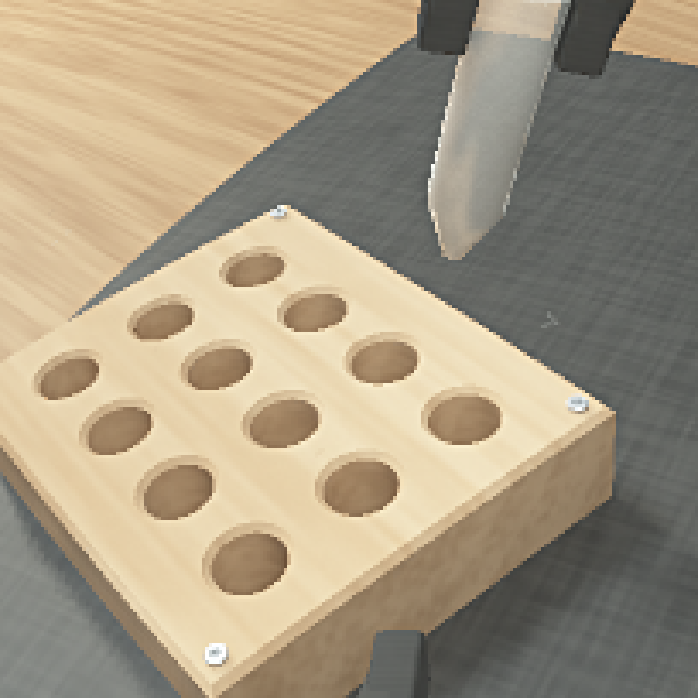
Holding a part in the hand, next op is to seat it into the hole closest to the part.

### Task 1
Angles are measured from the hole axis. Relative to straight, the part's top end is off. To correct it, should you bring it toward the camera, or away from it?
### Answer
away

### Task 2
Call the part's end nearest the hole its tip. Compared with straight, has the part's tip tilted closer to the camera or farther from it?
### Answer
Farther from the camera.

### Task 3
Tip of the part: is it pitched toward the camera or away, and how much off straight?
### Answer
Away, 8°

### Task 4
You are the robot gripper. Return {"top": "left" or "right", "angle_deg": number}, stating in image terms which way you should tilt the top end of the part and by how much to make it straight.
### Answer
{"top": "left", "angle_deg": 14}

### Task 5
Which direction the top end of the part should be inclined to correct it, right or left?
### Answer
It should be inclined to the left.
